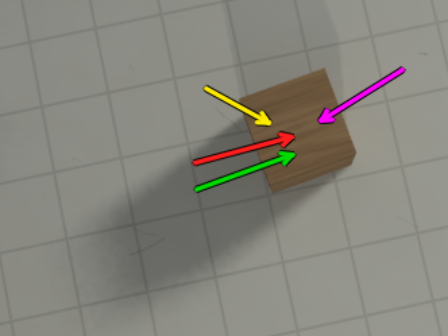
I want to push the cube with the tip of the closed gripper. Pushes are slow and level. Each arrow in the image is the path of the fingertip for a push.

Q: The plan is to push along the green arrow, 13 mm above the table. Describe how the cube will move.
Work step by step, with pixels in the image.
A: The push goes from (196, 189) to (292, 154).
In the image, it goes mostly right.
The center of mass is at (297, 133).
The push's line passes below the center of mass.
Pushing right, below the center of mass, turns it counterclockwise.
Answer: It slides, and turns counterclockwise by about 15° (seen from above).
